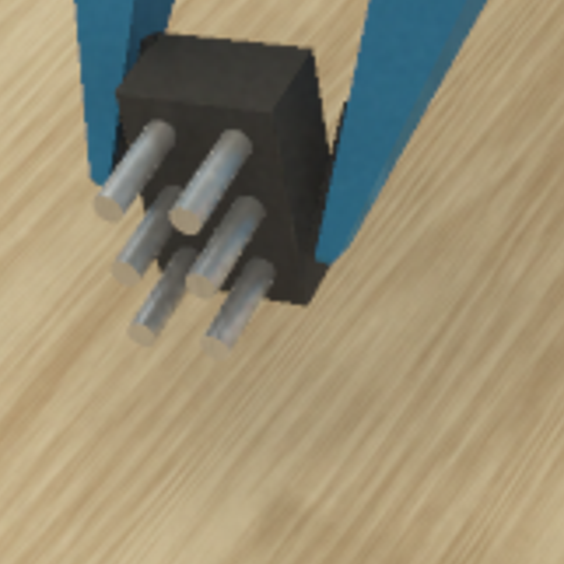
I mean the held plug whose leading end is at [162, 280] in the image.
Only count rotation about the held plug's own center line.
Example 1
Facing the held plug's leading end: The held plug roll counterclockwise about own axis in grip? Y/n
Yes

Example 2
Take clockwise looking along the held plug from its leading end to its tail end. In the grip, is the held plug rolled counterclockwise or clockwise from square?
Counterclockwise
